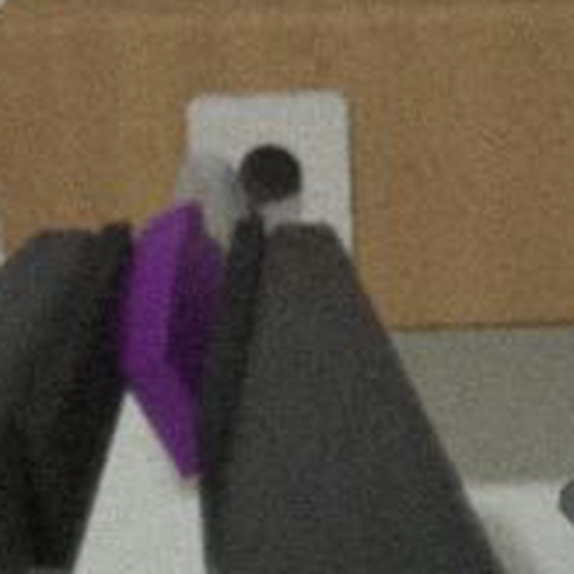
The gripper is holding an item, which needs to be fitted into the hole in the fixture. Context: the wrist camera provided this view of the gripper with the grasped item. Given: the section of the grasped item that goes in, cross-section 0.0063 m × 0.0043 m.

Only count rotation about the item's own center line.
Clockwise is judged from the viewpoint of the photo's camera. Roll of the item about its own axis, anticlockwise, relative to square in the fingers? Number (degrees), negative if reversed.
24
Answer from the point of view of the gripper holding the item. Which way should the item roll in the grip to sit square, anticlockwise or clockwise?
Clockwise
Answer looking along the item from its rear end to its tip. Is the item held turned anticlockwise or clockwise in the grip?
Anticlockwise
